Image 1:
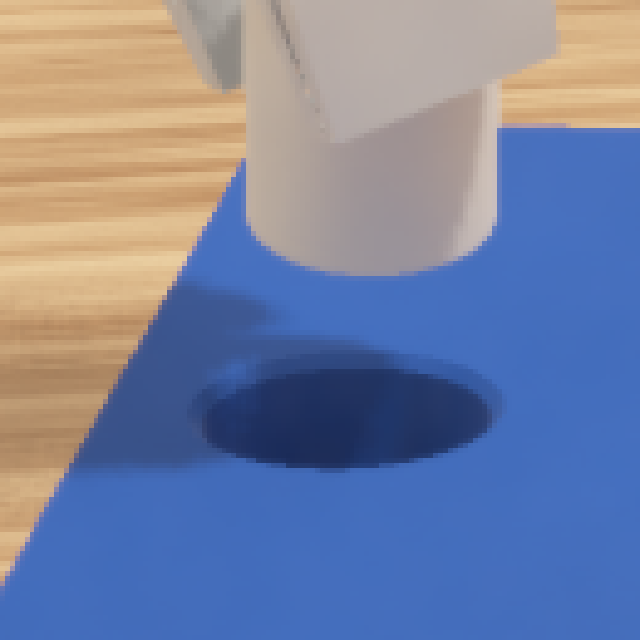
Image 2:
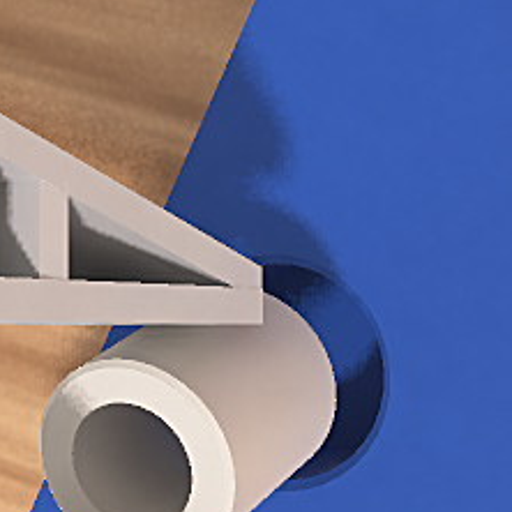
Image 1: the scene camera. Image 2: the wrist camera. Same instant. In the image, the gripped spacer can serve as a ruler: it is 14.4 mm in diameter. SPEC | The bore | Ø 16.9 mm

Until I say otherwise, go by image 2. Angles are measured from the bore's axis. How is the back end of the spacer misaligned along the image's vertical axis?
Tilted down
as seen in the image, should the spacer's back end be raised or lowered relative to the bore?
it should be raised.
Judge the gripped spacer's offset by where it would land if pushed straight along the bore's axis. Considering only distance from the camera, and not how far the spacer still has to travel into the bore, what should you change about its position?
Move it farther from the camera
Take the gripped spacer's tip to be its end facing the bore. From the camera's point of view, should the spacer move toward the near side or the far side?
Toward the far side.
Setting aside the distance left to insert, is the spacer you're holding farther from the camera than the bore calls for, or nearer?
Nearer
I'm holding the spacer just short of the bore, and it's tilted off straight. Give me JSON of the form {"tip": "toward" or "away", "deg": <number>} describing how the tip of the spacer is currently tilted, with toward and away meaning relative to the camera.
{"tip": "toward", "deg": 5}
